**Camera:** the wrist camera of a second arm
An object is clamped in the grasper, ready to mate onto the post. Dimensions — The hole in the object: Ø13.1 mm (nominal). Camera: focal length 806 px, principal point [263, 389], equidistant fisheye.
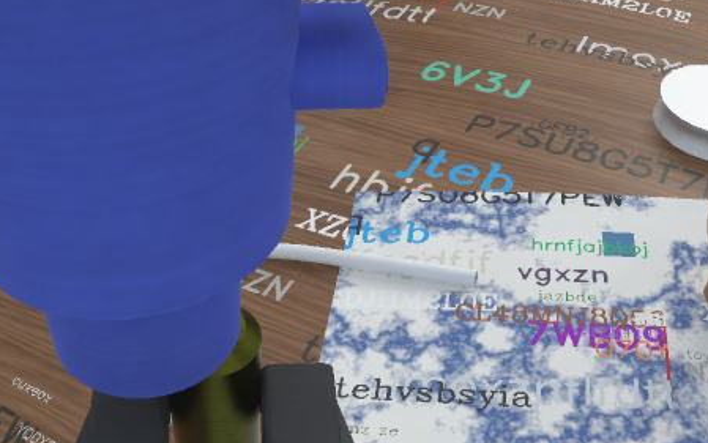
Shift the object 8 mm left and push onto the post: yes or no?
No. That move goes the wrong way. Move the object 8 mm right. Then slide it straight on.

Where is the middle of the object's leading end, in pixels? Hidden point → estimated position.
[146, 322]

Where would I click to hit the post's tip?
[210, 326]

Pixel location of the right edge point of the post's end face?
[245, 323]

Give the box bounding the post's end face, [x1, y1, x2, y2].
[175, 301, 245, 353]

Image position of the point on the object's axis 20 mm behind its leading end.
[127, 193]

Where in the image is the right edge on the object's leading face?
[240, 312]

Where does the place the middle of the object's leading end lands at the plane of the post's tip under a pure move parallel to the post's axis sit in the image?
[147, 334]

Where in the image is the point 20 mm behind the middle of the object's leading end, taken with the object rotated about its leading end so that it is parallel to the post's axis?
[127, 193]
